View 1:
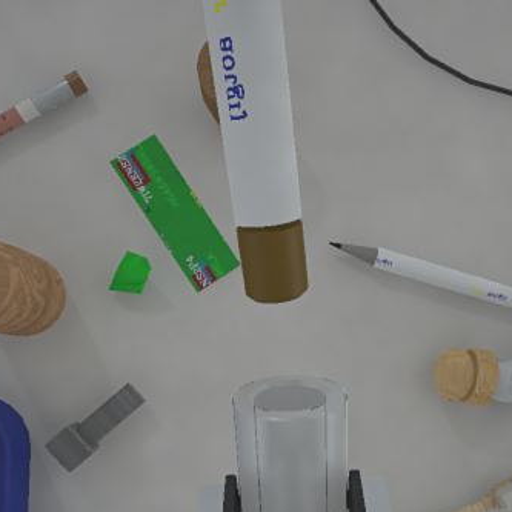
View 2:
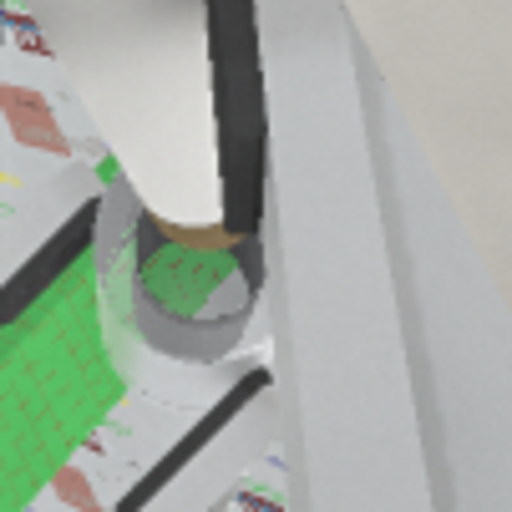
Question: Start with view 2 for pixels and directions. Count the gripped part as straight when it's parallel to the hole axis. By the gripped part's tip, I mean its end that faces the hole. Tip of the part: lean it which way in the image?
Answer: Left
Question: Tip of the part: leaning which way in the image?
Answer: Right
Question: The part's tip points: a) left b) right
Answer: b
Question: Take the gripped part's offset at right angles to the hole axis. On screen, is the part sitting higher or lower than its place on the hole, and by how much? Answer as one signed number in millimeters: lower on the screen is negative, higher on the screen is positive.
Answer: +1.7 mm
